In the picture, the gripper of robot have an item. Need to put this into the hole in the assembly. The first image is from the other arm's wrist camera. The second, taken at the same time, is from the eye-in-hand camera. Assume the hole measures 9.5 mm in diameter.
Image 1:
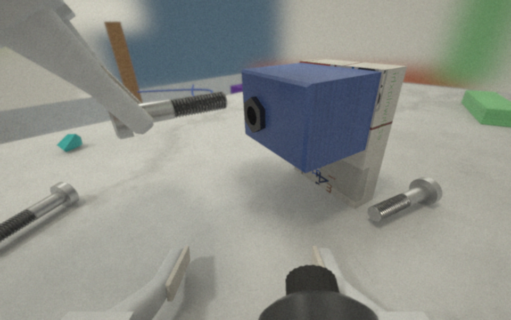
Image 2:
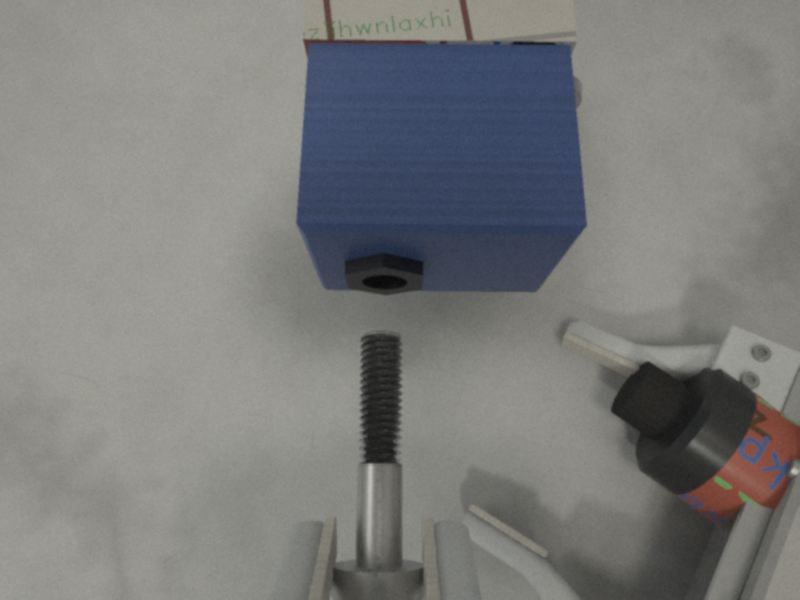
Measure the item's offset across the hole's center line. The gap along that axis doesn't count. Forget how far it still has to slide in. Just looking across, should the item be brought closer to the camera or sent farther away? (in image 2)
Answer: farther away
